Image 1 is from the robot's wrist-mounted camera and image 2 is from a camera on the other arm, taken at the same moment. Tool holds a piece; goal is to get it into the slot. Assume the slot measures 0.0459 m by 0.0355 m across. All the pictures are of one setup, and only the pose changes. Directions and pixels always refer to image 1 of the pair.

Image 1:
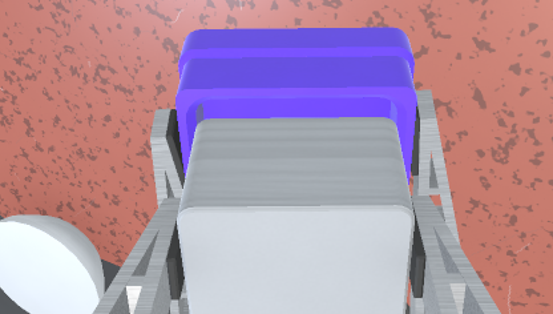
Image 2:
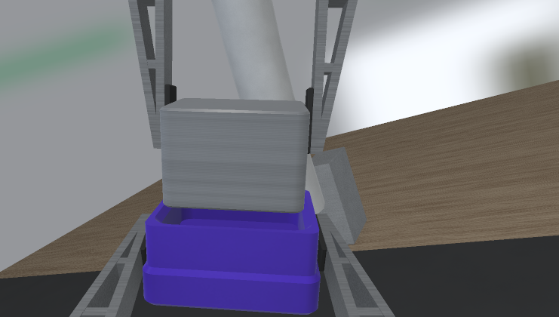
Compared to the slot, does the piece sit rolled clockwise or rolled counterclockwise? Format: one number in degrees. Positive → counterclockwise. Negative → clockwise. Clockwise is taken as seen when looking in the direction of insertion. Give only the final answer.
0
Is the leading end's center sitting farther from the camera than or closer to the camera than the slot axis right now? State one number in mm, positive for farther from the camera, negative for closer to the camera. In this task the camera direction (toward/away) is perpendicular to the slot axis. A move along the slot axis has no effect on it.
0.0

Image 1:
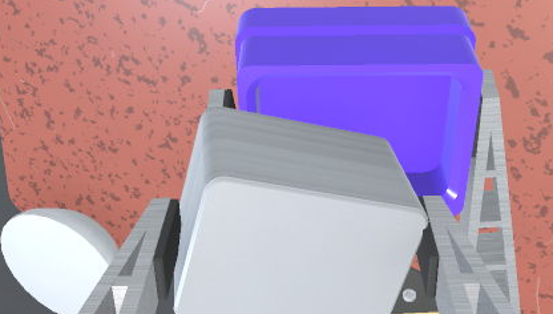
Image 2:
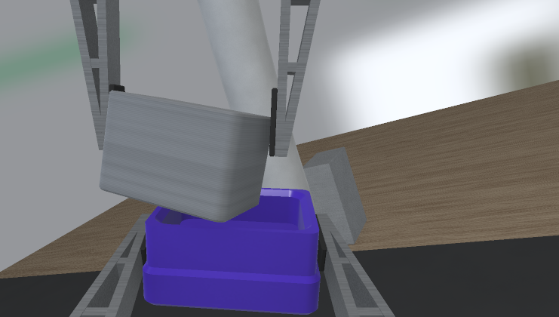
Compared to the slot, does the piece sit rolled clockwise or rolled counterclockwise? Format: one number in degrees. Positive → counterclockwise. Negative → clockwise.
-17
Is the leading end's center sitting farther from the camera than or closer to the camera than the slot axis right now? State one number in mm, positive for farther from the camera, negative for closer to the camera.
6.8

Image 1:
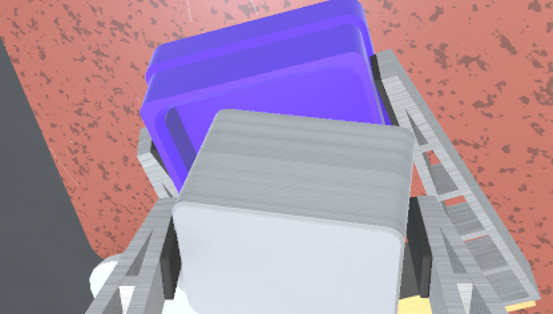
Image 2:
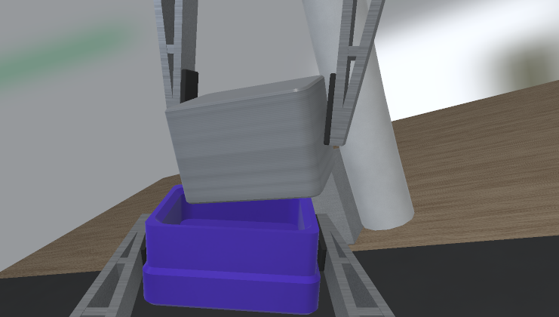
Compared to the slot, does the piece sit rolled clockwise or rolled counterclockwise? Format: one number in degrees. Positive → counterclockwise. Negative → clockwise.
-15
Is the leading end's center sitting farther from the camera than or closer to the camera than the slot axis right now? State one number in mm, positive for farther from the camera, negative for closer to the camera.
-0.7

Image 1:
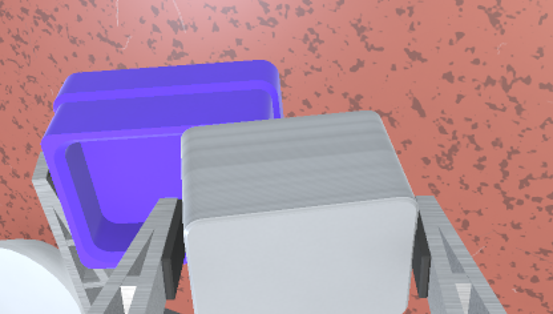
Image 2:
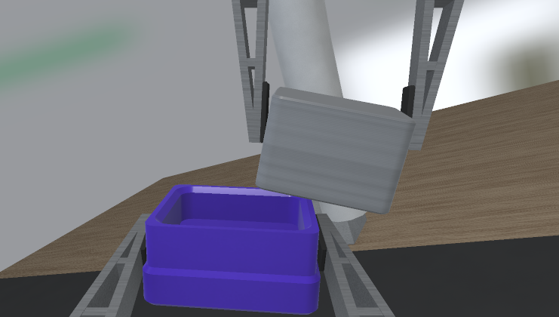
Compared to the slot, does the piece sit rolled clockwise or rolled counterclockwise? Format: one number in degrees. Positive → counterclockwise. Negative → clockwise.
-4
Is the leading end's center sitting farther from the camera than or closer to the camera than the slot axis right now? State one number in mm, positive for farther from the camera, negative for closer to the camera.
-15.9

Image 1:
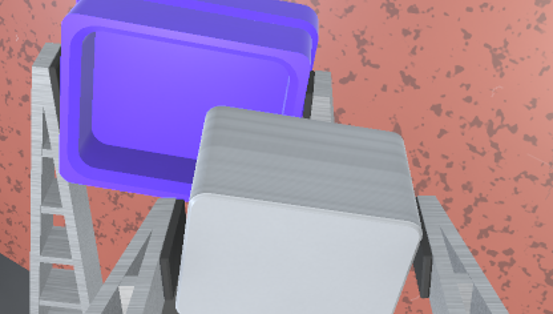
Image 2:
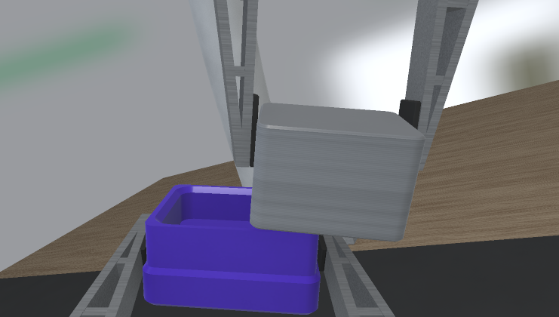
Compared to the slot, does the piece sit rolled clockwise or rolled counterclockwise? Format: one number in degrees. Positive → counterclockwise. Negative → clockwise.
0
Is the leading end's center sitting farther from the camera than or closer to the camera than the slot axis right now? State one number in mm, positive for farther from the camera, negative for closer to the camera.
7.3

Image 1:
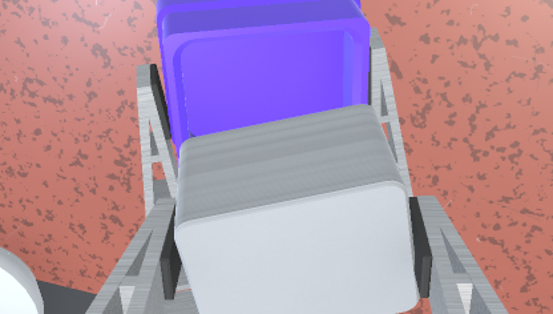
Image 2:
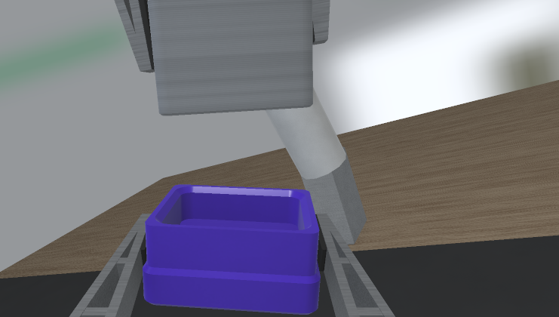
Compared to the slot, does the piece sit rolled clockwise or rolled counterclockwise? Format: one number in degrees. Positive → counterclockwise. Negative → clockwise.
9
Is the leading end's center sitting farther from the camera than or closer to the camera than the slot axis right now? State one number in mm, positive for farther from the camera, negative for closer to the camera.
2.3
